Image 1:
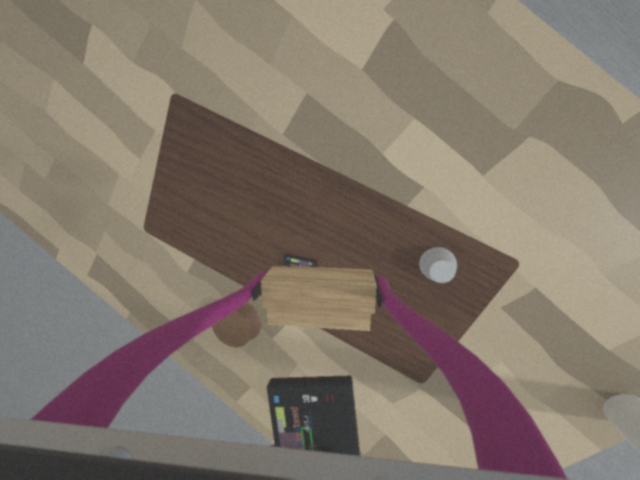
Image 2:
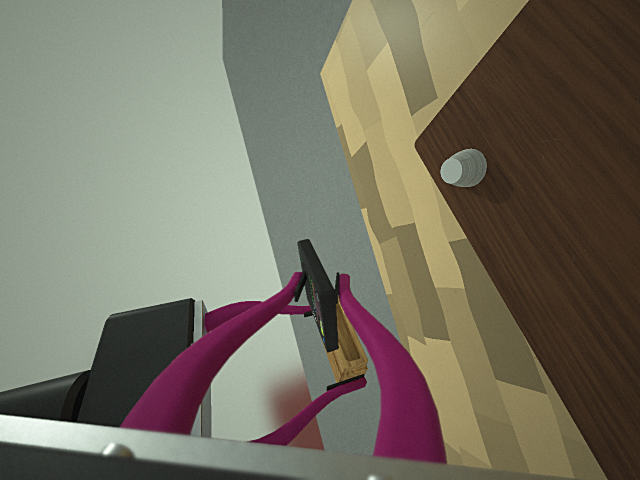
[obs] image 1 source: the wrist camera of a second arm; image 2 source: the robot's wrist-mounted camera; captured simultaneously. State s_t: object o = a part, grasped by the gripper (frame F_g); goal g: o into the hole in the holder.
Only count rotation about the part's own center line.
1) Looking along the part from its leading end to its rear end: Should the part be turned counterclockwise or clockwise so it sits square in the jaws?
counterclockwise
